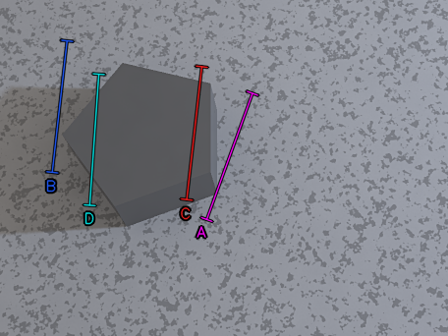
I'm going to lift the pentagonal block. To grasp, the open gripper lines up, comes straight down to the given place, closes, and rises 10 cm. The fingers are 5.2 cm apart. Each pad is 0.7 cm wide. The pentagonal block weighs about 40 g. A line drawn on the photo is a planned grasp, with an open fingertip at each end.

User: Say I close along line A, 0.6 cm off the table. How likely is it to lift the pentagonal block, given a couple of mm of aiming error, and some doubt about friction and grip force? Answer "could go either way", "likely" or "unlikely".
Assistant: unlikely
